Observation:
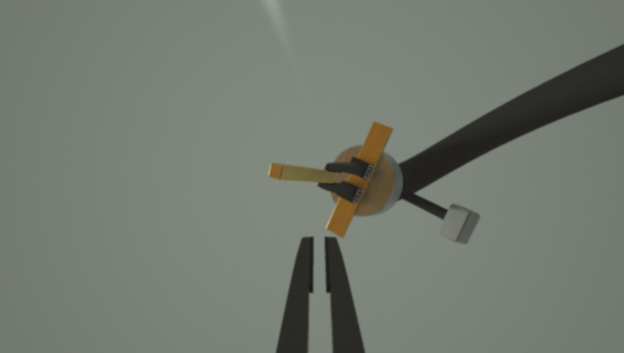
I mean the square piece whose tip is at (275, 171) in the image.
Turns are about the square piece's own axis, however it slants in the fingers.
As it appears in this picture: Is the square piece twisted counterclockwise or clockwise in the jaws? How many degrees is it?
counterclockwise, 10°
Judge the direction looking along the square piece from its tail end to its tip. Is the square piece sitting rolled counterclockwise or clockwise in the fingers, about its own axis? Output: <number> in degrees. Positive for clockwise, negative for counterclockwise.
10
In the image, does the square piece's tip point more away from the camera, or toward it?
toward
